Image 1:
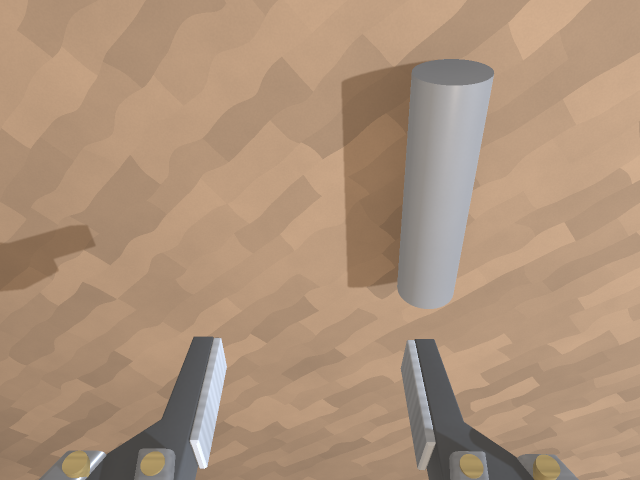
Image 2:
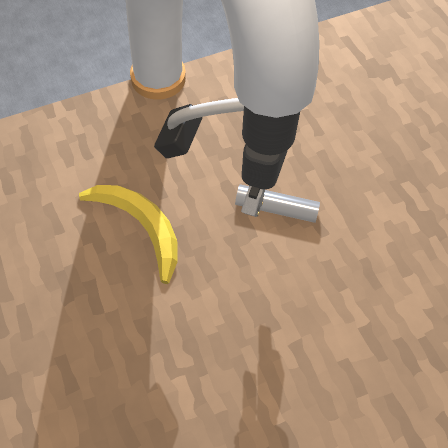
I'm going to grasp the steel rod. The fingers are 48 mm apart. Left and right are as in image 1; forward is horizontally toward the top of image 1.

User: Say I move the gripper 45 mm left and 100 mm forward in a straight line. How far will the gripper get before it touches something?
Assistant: All the way
